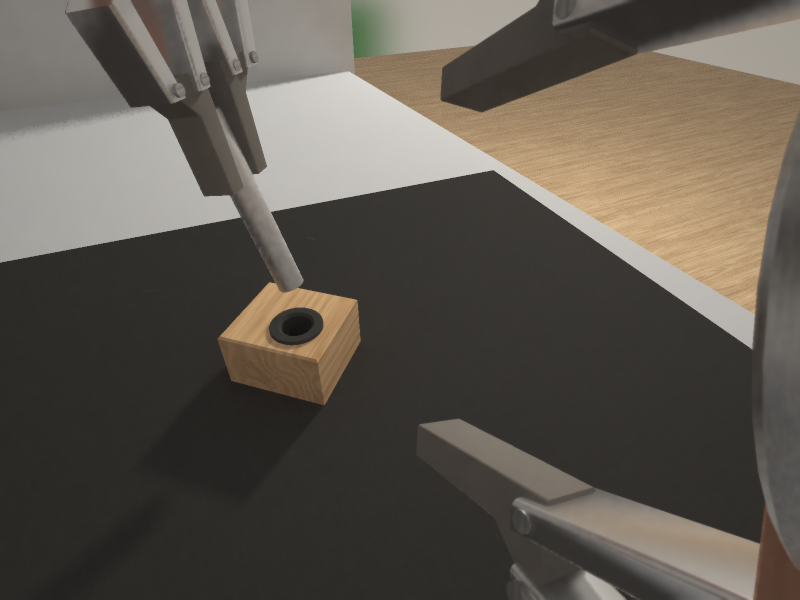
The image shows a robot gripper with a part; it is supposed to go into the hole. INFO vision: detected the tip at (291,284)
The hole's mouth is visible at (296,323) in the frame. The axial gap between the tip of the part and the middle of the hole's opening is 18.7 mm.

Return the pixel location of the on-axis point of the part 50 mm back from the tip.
(245,193)
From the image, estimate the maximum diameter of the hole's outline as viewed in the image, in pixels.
31 px
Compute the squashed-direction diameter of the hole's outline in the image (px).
19 px
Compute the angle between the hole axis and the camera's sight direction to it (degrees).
50 degrees
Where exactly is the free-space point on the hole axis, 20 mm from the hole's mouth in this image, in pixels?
(290,292)
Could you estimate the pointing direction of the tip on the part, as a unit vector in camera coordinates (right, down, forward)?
[0.28, 0.79, 0.55]
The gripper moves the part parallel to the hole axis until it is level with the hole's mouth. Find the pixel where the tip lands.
(296,313)
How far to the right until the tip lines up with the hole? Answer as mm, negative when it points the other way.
-1
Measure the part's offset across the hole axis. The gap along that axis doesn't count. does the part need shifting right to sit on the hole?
no
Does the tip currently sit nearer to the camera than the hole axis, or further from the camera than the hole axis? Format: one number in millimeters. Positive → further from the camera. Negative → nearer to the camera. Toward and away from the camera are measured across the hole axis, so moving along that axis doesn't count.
+8
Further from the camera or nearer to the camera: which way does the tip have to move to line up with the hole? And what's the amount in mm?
Nearer, 8 mm
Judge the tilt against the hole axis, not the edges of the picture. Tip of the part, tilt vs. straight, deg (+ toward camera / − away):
8°
